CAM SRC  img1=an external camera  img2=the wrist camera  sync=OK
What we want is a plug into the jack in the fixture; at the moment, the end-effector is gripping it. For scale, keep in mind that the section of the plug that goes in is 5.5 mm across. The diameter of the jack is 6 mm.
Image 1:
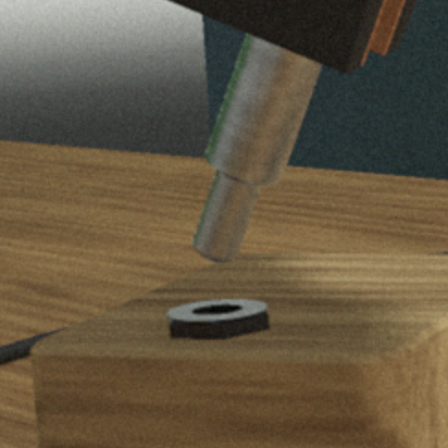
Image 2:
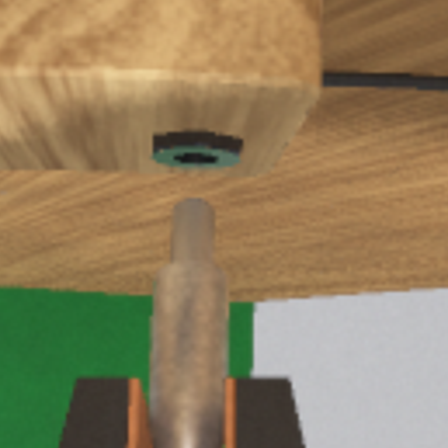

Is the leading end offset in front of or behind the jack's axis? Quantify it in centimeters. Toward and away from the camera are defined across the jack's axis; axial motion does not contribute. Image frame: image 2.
behind, 0.01 cm
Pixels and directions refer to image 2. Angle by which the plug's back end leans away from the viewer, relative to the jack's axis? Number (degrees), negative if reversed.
-24.7
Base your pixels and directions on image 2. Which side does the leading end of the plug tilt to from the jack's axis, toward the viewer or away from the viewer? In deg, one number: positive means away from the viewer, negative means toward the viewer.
+24.7
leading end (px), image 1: [212, 255]
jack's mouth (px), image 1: [217, 310]
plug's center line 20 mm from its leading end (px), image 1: [268, 95]
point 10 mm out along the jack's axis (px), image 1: [210, 223]
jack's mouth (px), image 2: [195, 158]
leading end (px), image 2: [193, 206]
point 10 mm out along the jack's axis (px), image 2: [193, 234]
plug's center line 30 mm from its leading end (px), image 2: [187, 426]
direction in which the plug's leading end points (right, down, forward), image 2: [-0.01, -0.92, 0.40]
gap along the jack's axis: 0.63 cm
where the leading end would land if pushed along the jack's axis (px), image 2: [195, 158]
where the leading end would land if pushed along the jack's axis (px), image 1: [216, 309]
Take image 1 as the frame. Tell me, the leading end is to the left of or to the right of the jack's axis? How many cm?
left, 0.01 cm
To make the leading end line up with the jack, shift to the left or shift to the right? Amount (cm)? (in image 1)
right, 0.01 cm
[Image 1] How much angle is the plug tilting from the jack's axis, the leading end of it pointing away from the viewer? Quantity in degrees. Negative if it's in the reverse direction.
+10.9
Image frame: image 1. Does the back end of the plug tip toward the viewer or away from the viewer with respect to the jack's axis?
toward
